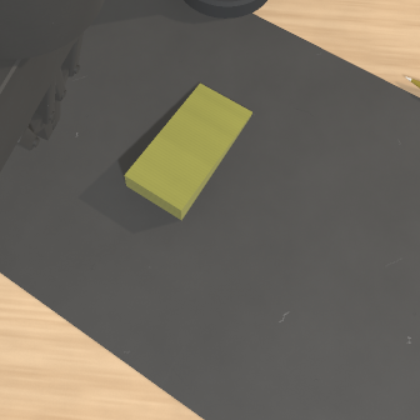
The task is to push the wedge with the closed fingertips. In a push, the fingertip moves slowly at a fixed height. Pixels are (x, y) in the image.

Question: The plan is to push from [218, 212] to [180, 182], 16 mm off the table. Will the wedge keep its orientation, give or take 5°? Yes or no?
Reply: No
